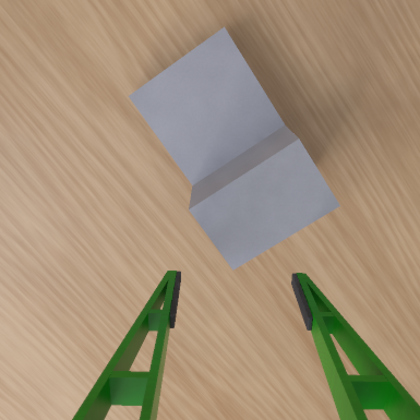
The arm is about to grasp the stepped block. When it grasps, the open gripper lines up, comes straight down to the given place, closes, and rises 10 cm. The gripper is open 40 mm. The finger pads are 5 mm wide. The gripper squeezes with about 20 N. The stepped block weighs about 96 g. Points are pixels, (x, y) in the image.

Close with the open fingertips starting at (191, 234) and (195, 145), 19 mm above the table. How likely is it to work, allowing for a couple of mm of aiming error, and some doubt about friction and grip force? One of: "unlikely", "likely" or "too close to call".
unlikely
